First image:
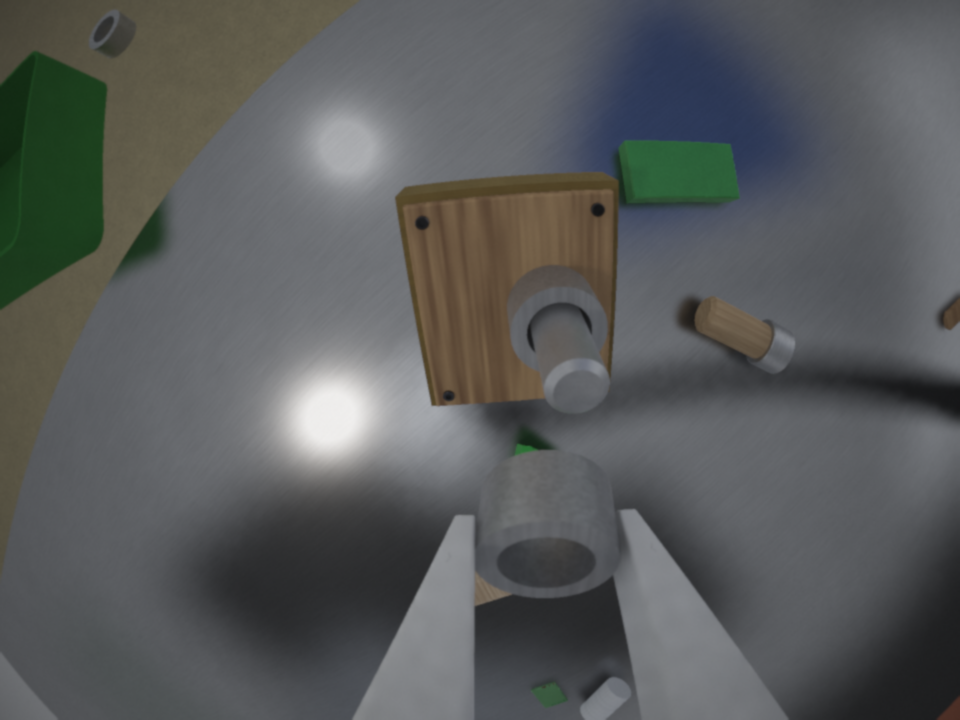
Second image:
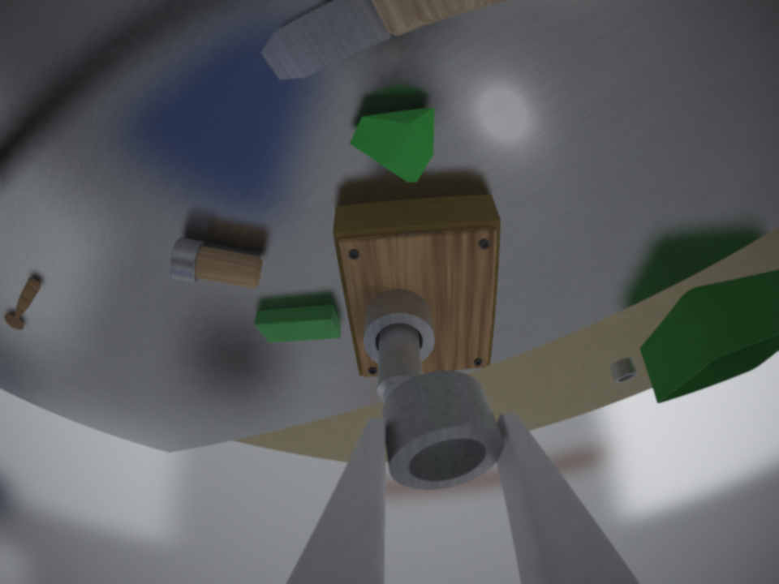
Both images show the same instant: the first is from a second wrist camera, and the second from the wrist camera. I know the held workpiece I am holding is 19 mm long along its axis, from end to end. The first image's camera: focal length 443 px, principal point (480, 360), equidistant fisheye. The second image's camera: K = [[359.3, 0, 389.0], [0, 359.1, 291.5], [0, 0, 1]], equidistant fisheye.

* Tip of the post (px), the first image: (578, 391)
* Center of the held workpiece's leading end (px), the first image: (546, 495)
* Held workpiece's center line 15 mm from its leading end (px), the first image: (546, 549)
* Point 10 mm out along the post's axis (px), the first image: (586, 418)
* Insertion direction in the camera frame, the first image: [0.00, -0.52, 0.85]
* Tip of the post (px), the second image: (400, 396)
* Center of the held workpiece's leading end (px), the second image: (433, 407)
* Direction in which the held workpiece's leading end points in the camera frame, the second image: [-0.11, -0.51, 0.86]
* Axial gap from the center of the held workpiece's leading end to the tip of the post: 18.8 mm
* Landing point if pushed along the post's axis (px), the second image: (428, 363)
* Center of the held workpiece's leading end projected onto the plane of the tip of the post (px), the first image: (538, 440)
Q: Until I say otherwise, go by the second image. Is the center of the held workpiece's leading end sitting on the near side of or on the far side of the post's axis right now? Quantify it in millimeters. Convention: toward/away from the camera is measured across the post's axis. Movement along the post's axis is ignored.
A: Near side, 14.7 mm
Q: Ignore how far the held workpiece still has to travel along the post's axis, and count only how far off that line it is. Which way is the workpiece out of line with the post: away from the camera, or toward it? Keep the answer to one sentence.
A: It is out of line toward the camera.
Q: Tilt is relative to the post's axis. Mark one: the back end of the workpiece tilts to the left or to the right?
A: right
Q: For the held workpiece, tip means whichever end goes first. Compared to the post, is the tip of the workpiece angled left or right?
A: Left.
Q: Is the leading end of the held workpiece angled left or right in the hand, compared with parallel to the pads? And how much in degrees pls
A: Left, 6.1°
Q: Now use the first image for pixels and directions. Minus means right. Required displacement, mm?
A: -12.5 mm
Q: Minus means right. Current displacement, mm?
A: 12.5 mm
